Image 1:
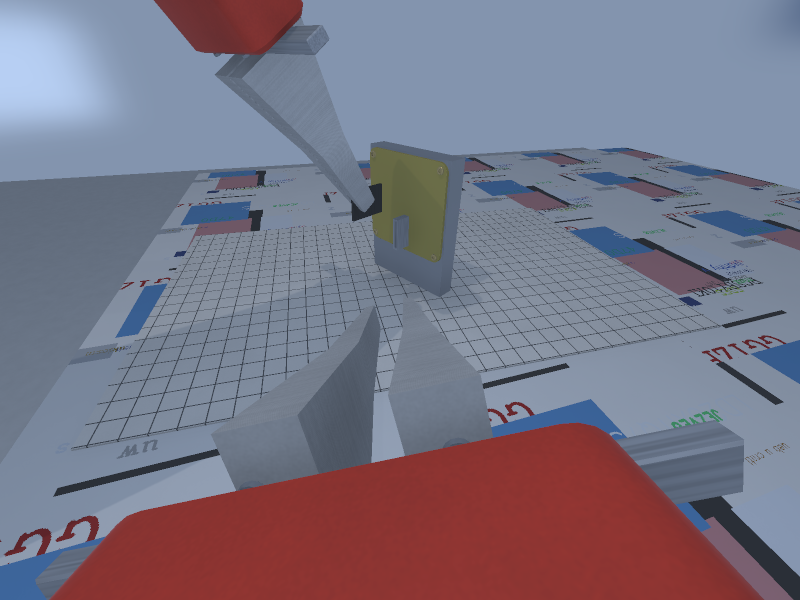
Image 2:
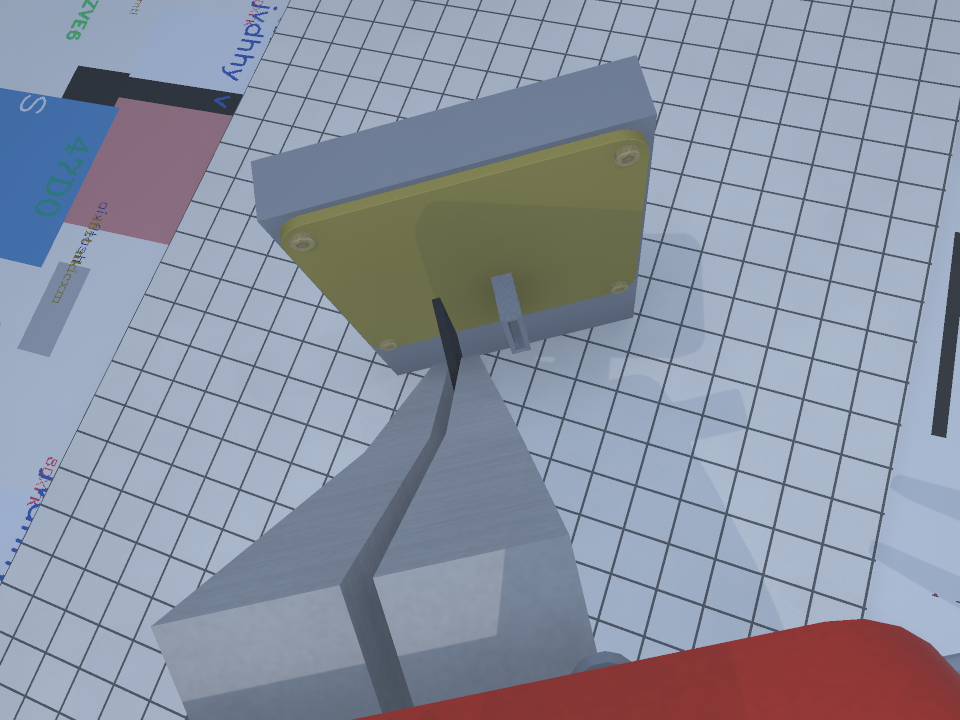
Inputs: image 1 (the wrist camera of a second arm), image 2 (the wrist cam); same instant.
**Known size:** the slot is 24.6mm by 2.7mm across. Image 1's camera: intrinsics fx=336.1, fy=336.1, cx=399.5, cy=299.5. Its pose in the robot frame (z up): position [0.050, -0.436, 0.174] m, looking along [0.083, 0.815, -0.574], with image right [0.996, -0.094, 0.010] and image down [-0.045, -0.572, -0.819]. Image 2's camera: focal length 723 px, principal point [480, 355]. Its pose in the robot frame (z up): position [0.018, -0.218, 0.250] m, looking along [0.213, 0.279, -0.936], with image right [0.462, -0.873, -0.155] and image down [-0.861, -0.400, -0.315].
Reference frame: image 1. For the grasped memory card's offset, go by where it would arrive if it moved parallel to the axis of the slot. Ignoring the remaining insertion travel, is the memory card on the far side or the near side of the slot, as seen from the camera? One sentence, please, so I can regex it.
It is on the far side.
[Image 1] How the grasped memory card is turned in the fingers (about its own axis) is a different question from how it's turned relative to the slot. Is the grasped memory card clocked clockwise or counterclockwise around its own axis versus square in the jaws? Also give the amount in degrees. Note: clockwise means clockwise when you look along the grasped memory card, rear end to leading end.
0 degrees
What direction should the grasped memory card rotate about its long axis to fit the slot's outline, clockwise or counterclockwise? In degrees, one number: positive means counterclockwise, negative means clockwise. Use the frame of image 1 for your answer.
1
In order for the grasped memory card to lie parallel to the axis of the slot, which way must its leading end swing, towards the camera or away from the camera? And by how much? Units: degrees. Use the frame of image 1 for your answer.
towards, 2 degrees
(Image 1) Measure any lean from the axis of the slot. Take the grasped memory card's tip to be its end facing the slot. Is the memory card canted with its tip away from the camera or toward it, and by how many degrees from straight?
Tip away from the camera, 2°
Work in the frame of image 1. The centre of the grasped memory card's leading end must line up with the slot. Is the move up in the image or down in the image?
down
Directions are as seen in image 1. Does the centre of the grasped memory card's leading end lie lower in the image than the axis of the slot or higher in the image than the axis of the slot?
higher
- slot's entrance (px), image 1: [395, 234]
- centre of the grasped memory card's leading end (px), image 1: [381, 197]
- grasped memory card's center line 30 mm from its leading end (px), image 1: [354, 206]
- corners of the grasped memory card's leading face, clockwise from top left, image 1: [380, 183], [382, 183], [382, 211], [380, 211]
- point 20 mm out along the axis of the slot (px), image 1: [377, 241]
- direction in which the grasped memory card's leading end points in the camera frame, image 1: [0.68, -0.41, 0.61]
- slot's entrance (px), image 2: [516, 336]
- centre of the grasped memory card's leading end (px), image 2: [444, 317]
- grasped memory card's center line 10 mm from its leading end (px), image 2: [453, 352]
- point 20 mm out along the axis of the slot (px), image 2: [532, 401]
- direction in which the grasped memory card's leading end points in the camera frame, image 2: [-0.24, -0.90, 0.36]
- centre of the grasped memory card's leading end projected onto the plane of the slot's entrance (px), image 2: [444, 313]
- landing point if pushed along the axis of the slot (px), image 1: [382, 197]
